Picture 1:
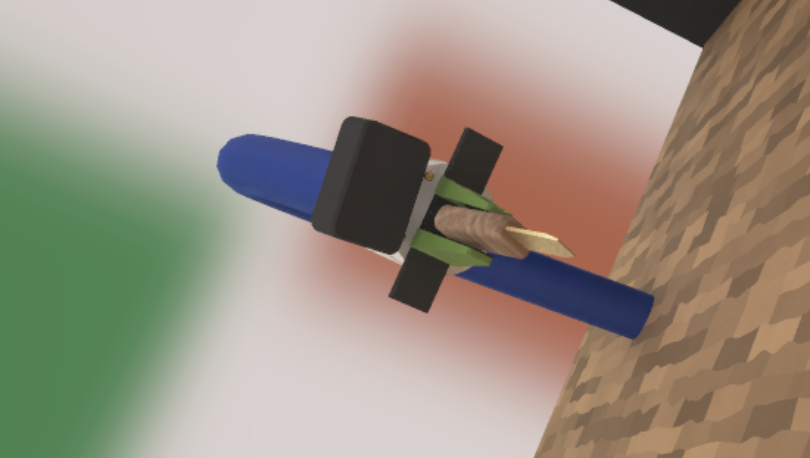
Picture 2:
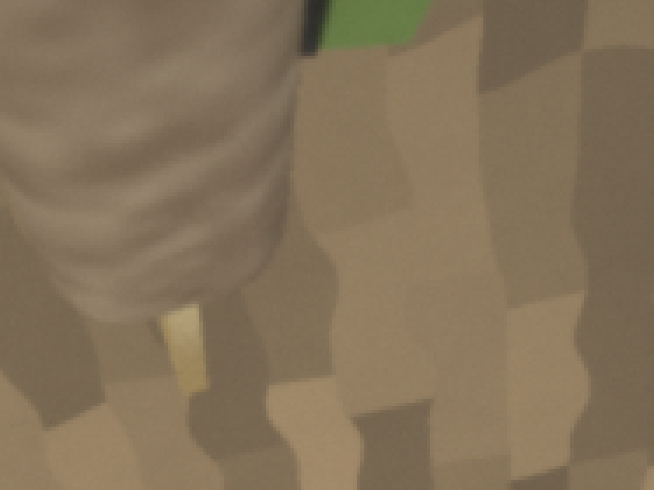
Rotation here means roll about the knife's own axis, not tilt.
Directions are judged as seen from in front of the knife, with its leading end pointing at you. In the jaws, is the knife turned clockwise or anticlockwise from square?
Clockwise

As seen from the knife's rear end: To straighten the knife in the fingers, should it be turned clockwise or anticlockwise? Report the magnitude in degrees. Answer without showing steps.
Clockwise, 12°

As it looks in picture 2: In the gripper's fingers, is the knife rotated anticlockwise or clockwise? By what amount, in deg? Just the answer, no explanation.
Anticlockwise, 12°
